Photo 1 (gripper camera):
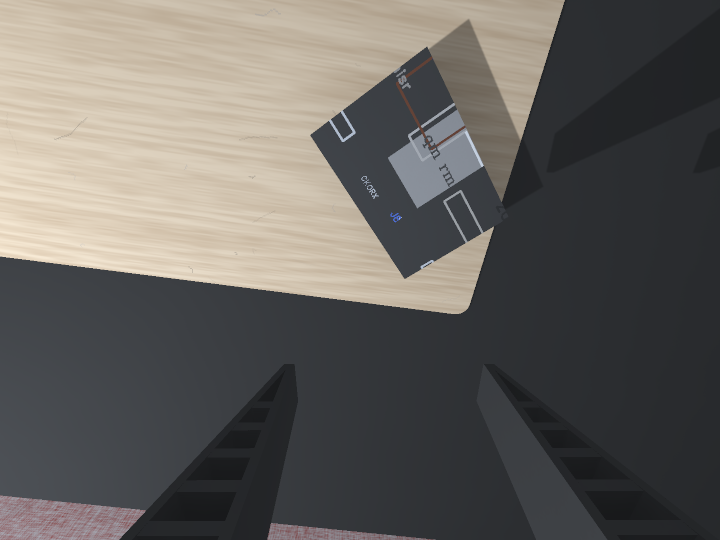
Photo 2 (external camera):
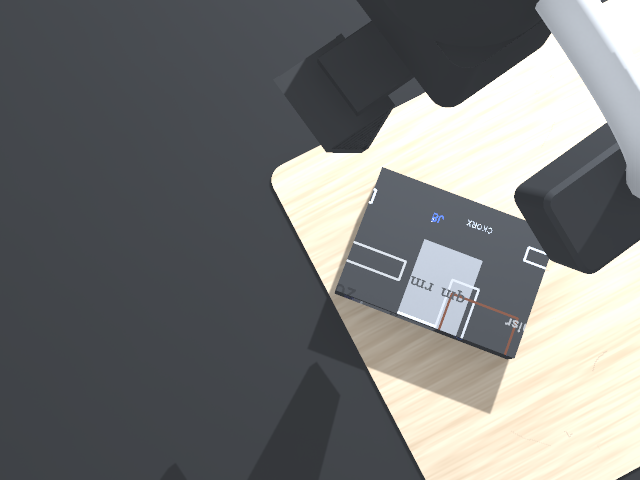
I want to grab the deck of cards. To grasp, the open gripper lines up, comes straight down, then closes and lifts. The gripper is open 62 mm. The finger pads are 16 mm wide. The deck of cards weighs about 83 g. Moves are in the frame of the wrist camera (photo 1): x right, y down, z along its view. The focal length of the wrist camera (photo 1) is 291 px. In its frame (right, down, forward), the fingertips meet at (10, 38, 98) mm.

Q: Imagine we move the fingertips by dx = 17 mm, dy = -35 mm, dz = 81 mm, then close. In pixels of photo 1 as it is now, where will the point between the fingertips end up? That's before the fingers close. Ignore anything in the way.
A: (402, 274)

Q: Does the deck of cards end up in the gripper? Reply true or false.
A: false
